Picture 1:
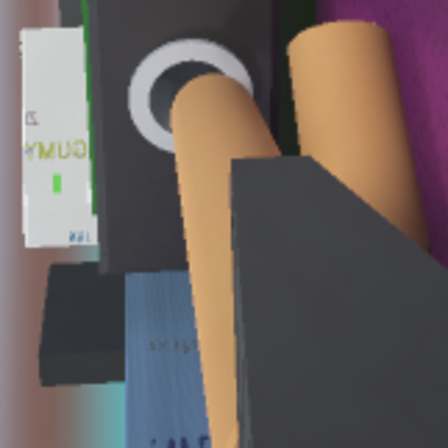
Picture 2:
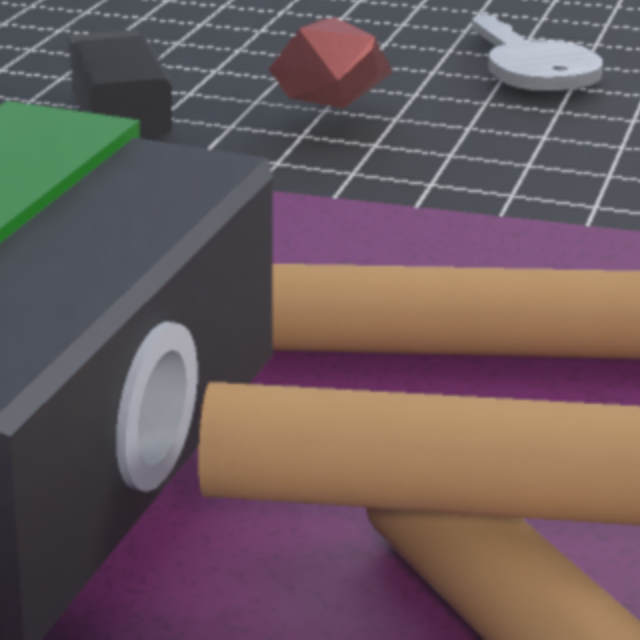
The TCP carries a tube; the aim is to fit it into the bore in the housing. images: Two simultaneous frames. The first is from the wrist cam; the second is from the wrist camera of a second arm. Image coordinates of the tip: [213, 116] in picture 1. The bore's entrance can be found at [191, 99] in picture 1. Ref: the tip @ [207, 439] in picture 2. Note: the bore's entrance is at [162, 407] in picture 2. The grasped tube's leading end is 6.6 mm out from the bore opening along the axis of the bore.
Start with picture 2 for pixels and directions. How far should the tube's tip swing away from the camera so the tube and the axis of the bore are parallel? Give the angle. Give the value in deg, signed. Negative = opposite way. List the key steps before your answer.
If it were straight, the tube would be seen about 70° from end-on
It's seen about 82° from end-on
Its back end leans 82 - 70 = 12° away from the camera, so its tip points towards the camera
Answer: 12
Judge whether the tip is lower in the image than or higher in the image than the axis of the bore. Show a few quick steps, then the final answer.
Tip at [207, 439], bore at [162, 407]
Gap along the axis ≈ 6.6 mm
Pushed straight in, it lands at [163, 429]
Its miss has a component of 21.7 px down in the image
Scale that way ≈ 7.42 px/mm
Offset = 21.7 / 7.42 = 2.9 mm
Answer: Lower
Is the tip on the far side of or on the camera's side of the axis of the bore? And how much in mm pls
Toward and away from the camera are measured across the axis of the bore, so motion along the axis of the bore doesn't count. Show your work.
Picture 2: tip at [207, 439], bore at [162, 407]
Picture 1: tip at [213, 116], bore at [191, 99]
Let g be the gap along the axis, d the offset away from picture 2's camera, and s the offset downward in picture 2
s ≈ 2.9 mm
In picture 2 it looks 6.9 mm out along the axis: 0.93 g + 0.37 d = 6.9
In picture 1 it looks 3.5 mm out along the axis: 0.48 g - 0.67 d + 0.57 s = 3.5
Solving: g = 6.6 mm, d = 2.0 mm
Answer: 2.0 mm to the far side
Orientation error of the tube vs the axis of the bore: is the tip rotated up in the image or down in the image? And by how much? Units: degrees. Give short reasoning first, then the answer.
Tip at [207, 439]
50 mm back along its center line: [586, 462]
If it were straight, that would be at [577, 522]
The difference has a component of 60.8 px up in the image
At about 7.94 px/mm, that's 60.8 / 7.94 = 7.7 mm
Its back end leans asin(7.7 / 50) = 9° that way, so its tip points down in the image
Answer: 9° down
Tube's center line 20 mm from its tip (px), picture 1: [223, 148]
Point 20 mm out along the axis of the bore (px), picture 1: [199, 158]
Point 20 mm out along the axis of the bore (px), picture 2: [300, 437]
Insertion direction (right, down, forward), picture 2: [-0.91, -0.14, 0.38]
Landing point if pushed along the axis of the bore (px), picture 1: [210, 98]
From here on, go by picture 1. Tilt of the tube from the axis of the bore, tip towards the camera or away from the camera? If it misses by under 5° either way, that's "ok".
Away
